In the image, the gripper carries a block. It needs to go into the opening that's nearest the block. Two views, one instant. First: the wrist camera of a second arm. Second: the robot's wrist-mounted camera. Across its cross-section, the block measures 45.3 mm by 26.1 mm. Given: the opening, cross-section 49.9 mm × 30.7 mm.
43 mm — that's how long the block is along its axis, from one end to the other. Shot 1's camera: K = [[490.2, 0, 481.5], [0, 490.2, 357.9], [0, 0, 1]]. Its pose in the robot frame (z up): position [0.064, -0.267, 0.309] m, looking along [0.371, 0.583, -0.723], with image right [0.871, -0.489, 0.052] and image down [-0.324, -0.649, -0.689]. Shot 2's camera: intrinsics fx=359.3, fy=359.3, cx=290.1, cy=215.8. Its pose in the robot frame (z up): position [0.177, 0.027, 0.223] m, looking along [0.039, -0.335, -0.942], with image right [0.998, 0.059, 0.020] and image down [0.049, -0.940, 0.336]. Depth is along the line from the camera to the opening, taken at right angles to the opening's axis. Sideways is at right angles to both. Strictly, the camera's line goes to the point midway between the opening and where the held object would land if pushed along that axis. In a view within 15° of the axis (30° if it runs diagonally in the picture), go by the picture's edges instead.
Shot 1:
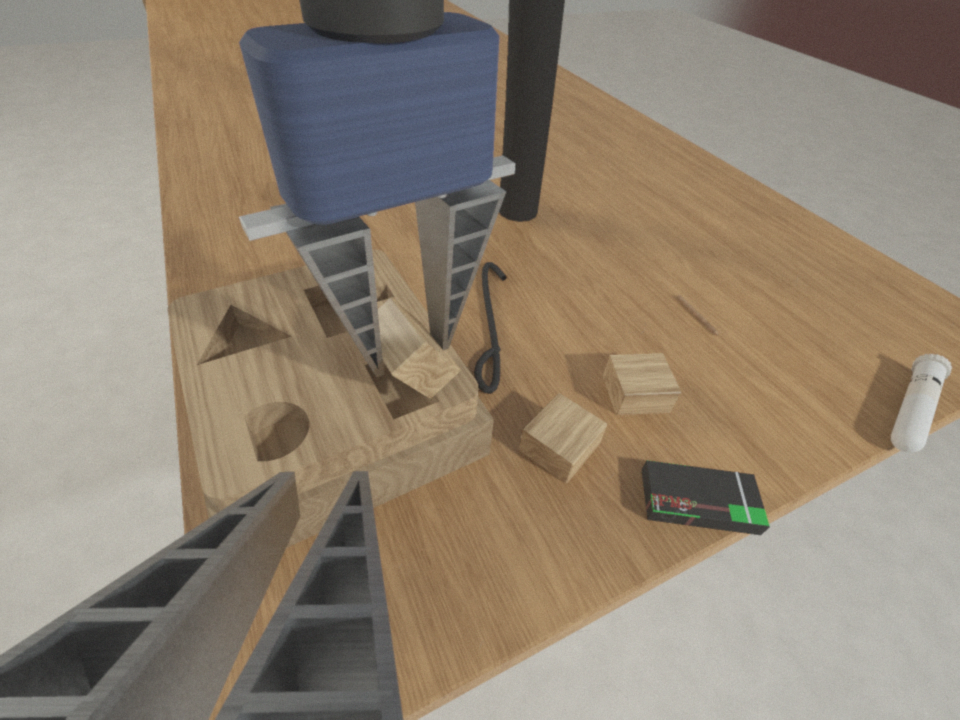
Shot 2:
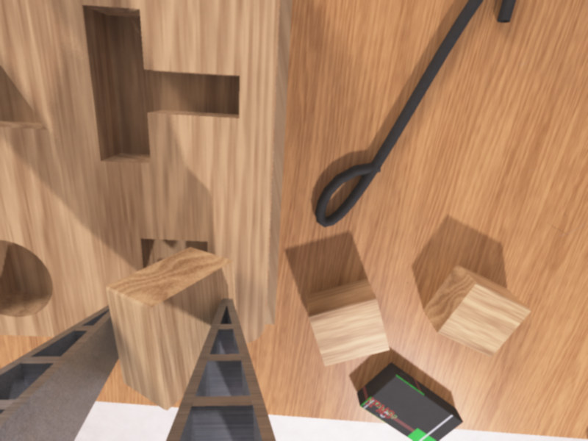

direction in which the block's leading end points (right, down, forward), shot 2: [0.53, -0.28, 0.80]
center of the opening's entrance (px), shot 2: (176, 286)
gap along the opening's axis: 0.89 cm
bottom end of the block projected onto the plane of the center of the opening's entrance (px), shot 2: (218, 286)
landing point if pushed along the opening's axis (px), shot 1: (429, 371)

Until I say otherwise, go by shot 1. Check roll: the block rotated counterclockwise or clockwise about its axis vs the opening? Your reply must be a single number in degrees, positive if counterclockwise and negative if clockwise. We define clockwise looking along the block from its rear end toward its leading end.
3

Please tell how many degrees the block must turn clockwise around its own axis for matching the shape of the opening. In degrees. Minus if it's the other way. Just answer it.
3
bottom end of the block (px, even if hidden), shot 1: (429, 361)
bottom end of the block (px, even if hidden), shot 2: (215, 296)
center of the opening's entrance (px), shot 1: (400, 382)
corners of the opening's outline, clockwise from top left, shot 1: (364, 365), (407, 350), (439, 401), (393, 419)
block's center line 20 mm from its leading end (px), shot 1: (412, 349)
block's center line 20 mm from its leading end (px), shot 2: (182, 318)
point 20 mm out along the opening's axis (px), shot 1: (398, 361)
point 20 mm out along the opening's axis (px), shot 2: (163, 310)

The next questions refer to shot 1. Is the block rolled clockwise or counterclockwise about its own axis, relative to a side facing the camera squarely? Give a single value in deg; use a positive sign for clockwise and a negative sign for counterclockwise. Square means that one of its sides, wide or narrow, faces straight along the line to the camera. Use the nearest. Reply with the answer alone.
13

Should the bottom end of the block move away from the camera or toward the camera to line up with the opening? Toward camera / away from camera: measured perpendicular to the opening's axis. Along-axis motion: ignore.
toward

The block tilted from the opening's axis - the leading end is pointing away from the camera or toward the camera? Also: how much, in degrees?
away, 15°

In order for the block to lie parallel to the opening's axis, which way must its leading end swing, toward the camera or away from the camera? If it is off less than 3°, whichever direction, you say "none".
toward

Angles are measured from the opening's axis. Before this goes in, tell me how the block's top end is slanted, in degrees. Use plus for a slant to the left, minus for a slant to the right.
+30°

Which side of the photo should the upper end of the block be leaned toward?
The right.

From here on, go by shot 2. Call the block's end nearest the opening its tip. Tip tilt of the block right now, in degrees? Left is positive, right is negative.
-30°

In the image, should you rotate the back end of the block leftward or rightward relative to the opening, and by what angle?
Rightward, 30°

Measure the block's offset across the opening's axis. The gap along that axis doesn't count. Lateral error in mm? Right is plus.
18.7 mm
